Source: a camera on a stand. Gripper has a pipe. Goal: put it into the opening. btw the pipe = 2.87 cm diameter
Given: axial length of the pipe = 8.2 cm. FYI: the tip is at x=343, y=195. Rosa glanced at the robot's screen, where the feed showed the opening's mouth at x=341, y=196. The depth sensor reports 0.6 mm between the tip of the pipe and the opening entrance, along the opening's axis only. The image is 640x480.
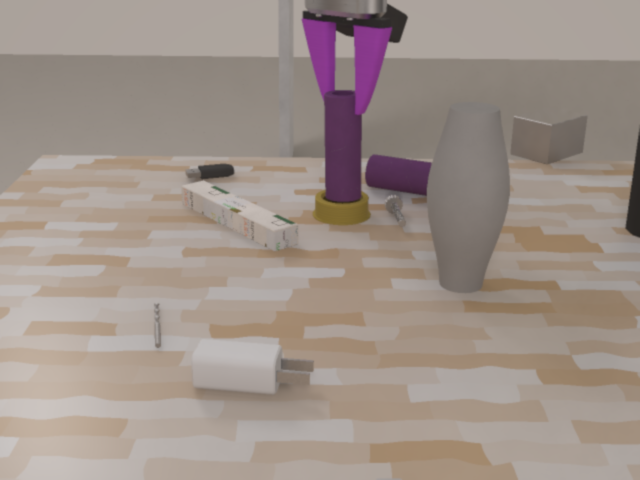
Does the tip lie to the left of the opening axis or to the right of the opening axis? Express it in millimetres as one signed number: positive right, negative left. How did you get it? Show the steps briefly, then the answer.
Tip at x=343, y=195, opening at x=341, y=196
Gap along the axis ≈ 0.6 mm
Pushed straight in, it lands at x=343, y=196
Its miss has a component of 1.5 px right
Scale that way ≈ 1.26 px/mm
Offset = 1.5 / 1.26 = 1.2 mm
=> 1.2
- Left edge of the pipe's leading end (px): x=325, y=195
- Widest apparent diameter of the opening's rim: 37 px
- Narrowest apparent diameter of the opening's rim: 13 px
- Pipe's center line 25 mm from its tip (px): x=343, y=165
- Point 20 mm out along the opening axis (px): x=342, y=172
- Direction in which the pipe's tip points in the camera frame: [0.01, 0.93, 0.36]
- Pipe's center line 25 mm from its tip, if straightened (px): x=344, y=165
